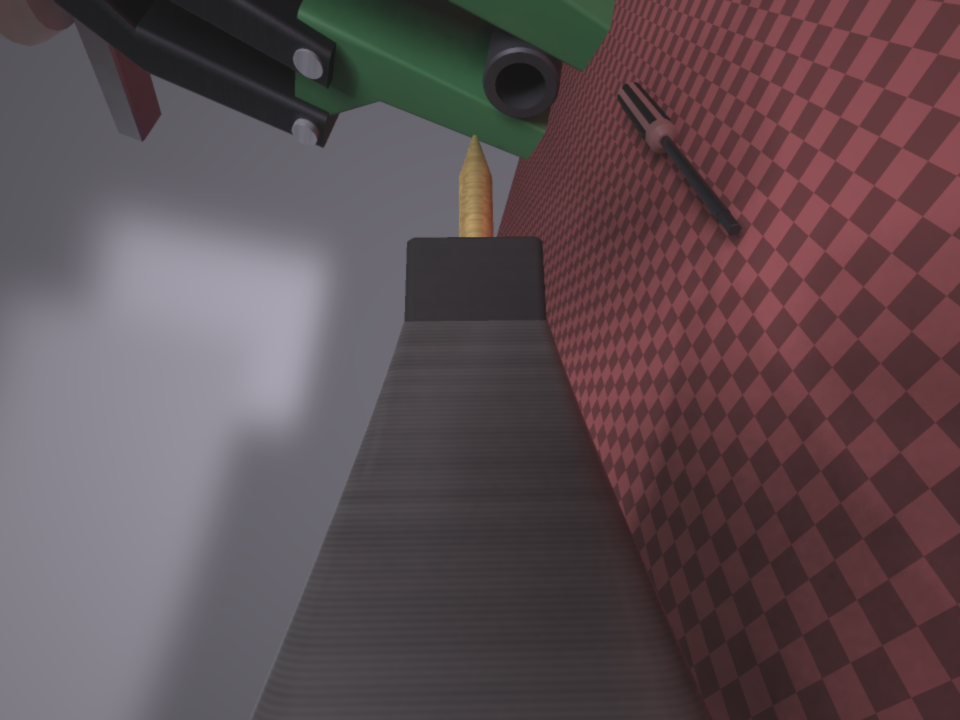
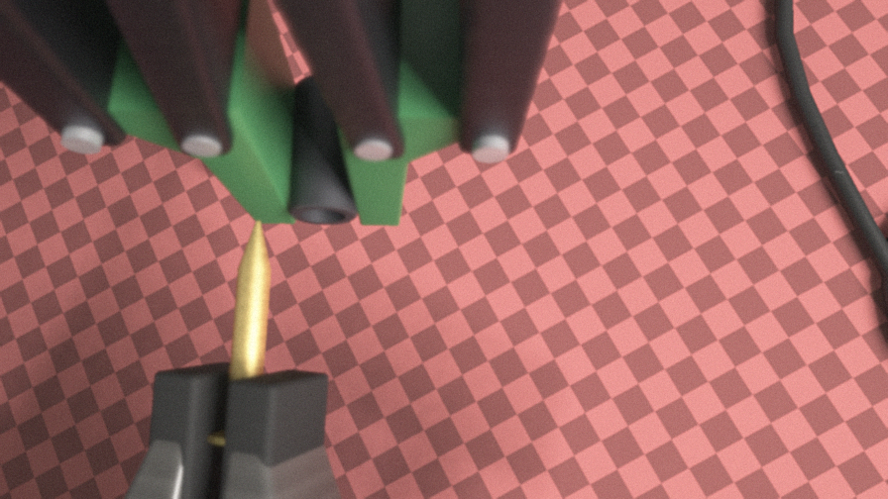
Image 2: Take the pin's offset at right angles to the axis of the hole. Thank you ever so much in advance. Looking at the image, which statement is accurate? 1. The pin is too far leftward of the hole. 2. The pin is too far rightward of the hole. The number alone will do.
1
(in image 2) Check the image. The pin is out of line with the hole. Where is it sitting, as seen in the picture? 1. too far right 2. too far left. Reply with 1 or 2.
2
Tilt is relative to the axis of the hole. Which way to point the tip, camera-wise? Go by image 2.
Away from the camera.
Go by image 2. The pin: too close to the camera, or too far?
Too close
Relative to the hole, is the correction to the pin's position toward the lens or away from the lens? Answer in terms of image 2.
Away from the lens
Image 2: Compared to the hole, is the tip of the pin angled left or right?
Right.
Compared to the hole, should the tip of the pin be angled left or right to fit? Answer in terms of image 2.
Left.
